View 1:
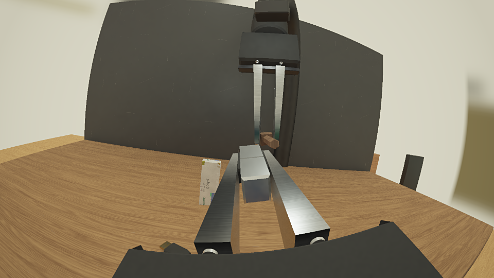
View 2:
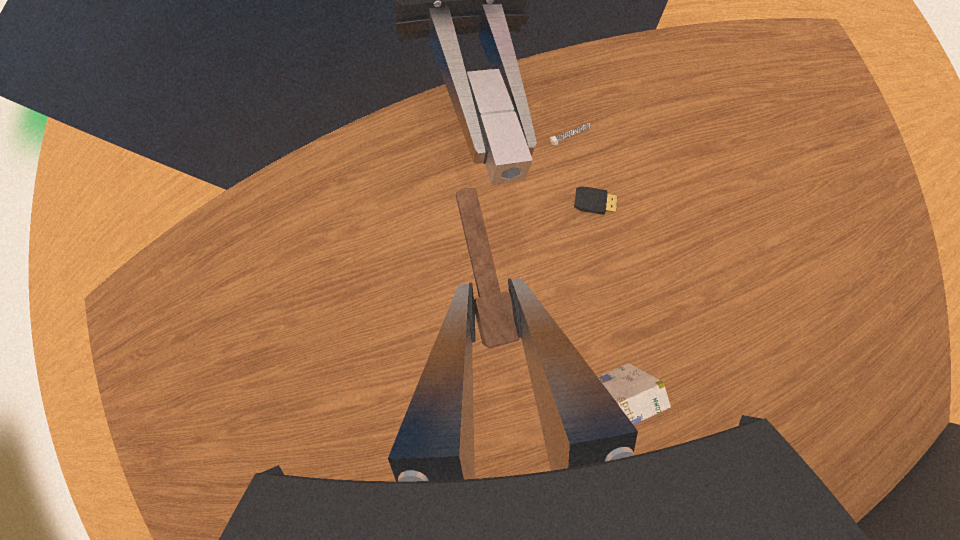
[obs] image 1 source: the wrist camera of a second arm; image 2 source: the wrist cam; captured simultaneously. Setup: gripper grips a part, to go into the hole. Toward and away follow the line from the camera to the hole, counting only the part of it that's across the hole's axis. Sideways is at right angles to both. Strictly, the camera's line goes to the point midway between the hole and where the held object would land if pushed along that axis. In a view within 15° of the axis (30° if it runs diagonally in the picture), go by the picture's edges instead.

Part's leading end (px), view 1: (274, 144)
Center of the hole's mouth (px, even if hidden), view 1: (250, 155)
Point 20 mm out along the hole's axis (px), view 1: (248, 148)
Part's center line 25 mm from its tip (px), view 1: (270, 141)
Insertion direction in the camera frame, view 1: [0.05, 0.26, -0.96]
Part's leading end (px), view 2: (465, 191)
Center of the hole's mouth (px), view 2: (511, 173)
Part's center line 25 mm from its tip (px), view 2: (477, 244)
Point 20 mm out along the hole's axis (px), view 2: (522, 209)
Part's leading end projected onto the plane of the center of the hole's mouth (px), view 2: (461, 175)
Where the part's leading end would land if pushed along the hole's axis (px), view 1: (276, 146)
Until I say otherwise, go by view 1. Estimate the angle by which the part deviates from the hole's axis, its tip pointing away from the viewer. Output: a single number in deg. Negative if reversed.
-9
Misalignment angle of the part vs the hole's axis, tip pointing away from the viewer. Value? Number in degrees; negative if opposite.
-9
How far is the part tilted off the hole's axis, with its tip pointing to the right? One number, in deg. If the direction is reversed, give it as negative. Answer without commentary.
4
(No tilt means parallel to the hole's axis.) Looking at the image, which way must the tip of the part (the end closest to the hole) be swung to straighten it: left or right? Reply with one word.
left
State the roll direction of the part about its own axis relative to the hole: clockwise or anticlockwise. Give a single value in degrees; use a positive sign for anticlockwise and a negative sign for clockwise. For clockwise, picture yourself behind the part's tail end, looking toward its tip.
1
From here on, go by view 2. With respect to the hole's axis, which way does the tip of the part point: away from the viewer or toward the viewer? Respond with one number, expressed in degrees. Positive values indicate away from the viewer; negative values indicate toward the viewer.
-10
